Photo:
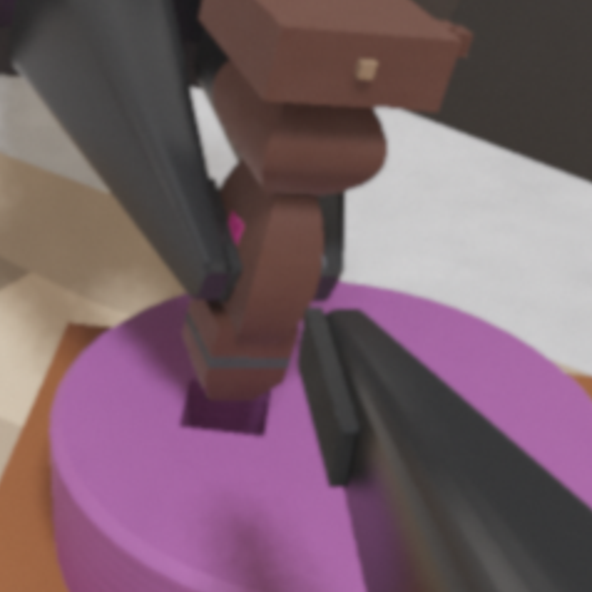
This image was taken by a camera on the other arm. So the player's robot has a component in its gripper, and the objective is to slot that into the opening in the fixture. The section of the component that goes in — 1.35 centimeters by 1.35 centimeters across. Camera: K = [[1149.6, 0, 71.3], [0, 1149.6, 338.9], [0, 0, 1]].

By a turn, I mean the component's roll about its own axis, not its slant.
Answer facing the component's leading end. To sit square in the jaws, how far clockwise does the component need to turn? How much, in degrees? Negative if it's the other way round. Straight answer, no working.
0.0
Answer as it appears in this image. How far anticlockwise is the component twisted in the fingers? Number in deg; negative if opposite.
0.0
